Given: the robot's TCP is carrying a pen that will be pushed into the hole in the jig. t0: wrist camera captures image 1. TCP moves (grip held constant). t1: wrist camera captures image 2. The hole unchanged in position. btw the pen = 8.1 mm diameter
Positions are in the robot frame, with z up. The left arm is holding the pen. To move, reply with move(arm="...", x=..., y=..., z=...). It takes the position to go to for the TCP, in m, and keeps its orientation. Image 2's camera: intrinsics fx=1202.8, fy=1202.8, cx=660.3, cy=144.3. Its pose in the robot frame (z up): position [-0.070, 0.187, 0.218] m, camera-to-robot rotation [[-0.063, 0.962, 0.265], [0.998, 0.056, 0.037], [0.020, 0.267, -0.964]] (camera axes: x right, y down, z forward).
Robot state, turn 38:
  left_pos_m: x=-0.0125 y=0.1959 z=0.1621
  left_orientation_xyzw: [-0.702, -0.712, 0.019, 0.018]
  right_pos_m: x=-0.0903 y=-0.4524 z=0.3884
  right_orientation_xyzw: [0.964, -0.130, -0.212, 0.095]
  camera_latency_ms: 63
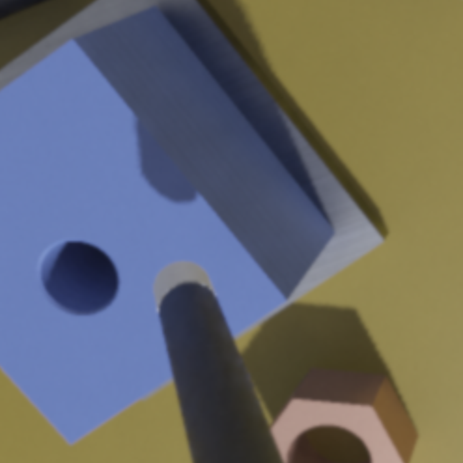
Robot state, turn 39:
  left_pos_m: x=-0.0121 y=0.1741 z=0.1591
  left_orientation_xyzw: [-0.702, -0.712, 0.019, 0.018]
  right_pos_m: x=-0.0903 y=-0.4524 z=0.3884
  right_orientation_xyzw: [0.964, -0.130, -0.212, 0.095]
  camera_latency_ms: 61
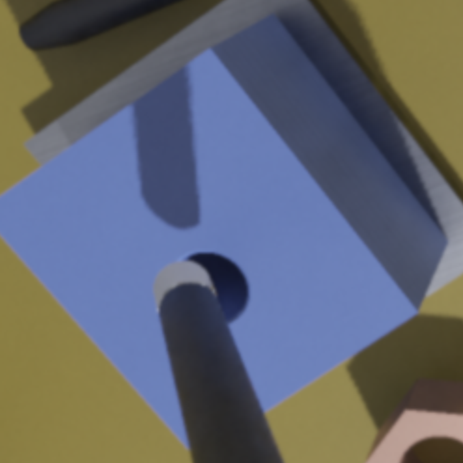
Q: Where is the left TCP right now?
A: x=-0.0121 y=0.1741 z=0.1591

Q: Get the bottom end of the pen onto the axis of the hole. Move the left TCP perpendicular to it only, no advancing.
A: move(arm="left", x=-0.0082, y=0.1752, z=0.1591)
